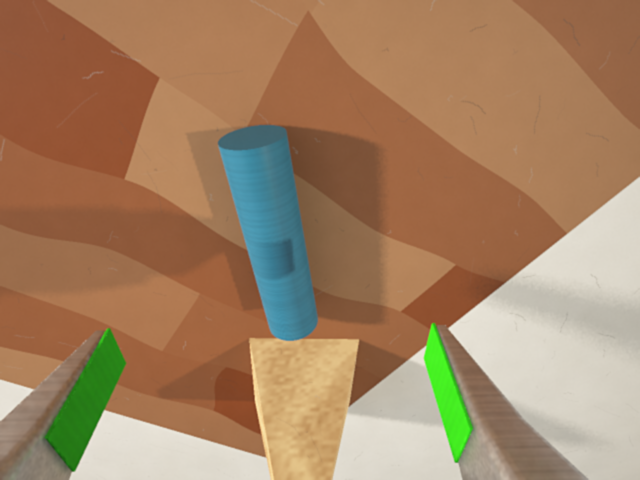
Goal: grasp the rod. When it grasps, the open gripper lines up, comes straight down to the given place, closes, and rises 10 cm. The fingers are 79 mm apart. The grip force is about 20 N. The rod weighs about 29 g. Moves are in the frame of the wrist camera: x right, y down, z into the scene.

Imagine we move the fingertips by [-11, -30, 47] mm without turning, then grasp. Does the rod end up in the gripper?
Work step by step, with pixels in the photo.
Open fingertips: [157, 232] and [364, 229]
Their height above the table: 8 mm
Way in: clear.
The fingers overlap it by 14 mm from their tips.
Width at the pads: 23 mm
Once gripped, the pads press on it head-on.
Weight: about 29 g
Center of mass: [276, 244], 4 mm horizontally from the middle of where it's gripped
The pads can hold that.
Answer: Yes

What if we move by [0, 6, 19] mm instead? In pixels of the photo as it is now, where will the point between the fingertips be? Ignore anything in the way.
[282, 346]

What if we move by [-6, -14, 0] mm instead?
[251, 290]

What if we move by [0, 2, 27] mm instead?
[284, 327]

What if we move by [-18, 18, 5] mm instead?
[210, 405]

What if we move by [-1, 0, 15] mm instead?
[278, 329]

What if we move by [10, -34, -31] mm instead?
[312, 196]
